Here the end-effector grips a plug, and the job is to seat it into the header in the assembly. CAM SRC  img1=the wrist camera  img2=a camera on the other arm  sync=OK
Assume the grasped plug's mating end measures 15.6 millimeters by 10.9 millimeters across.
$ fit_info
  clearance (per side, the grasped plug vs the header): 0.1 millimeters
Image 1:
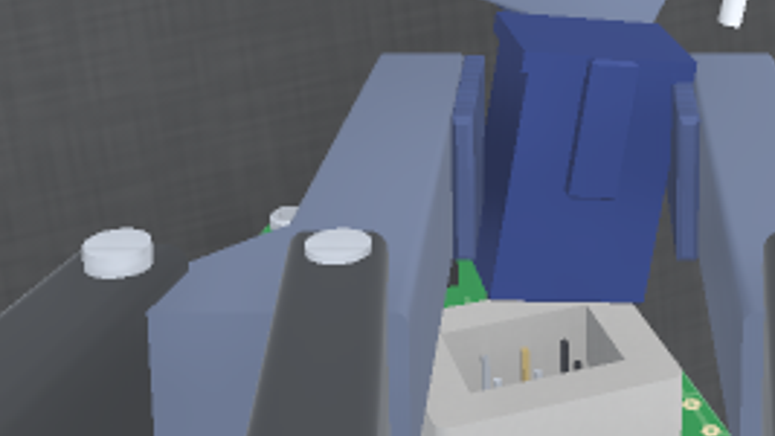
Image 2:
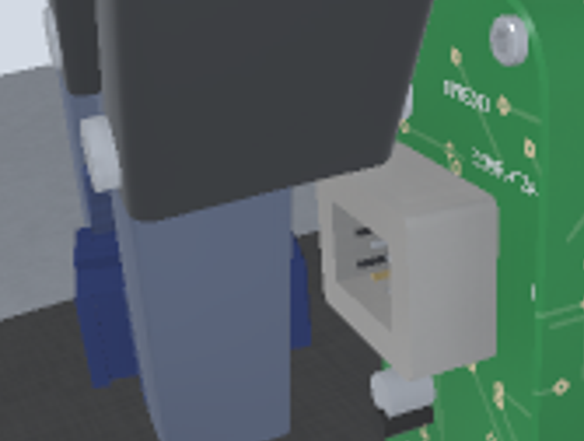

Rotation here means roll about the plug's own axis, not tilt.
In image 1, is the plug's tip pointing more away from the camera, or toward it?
Away
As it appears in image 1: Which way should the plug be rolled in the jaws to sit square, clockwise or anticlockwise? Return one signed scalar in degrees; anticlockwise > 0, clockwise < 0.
-16
